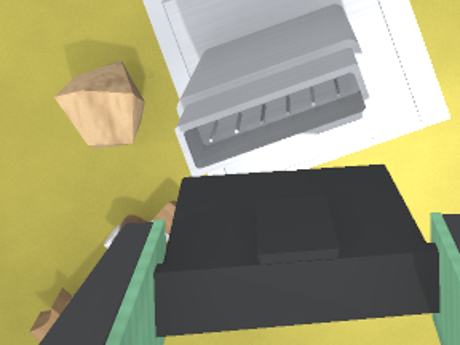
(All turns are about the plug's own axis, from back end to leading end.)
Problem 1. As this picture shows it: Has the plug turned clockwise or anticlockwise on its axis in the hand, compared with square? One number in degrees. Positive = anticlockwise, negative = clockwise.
0
